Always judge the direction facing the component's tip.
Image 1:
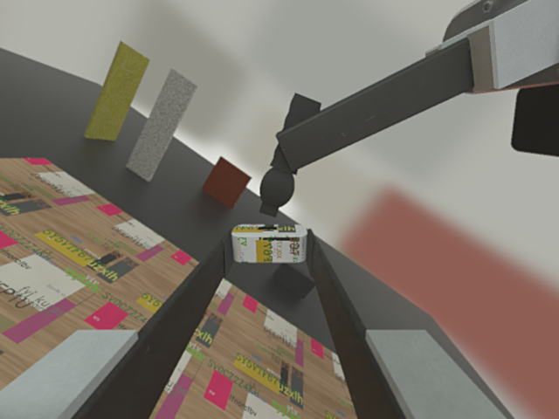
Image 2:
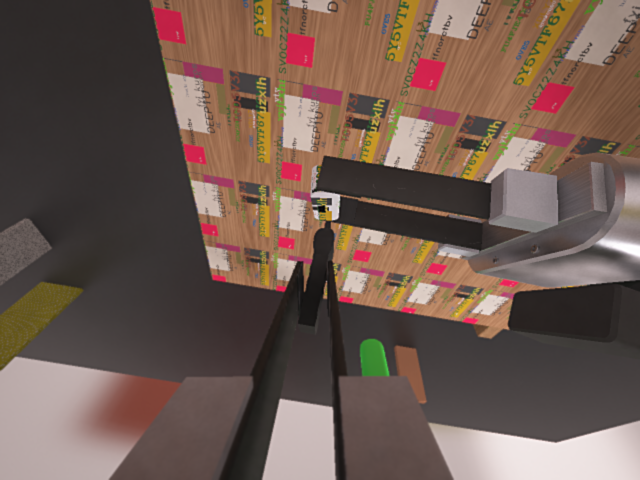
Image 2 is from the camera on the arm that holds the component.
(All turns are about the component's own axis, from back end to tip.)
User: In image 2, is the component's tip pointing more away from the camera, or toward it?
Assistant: Away
